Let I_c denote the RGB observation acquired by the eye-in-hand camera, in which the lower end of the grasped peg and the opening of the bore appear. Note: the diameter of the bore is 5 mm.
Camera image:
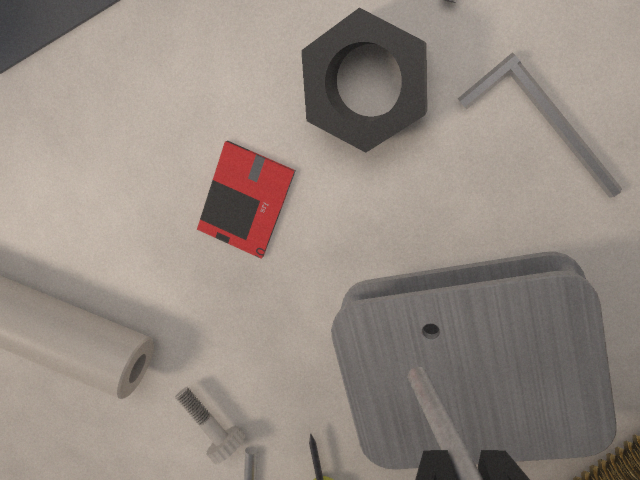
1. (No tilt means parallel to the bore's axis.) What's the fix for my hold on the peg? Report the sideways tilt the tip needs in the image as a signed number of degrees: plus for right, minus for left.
21°

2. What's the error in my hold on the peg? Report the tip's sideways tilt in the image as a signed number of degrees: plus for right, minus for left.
-21°

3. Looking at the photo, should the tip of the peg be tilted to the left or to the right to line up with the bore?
To the right.

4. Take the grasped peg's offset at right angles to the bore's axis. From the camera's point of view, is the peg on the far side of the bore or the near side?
The near side

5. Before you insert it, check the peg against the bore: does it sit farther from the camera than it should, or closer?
Closer

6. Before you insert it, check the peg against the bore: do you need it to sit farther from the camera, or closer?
Farther

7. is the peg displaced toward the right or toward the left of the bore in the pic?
toward the left

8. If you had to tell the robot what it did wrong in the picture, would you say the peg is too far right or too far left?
I'd say it's too far left.

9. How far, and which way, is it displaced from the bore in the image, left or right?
2.5 mm left

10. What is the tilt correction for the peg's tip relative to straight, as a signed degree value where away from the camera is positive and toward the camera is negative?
+5°

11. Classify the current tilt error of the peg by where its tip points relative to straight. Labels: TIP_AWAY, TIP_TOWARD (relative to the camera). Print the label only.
TIP_TOWARD
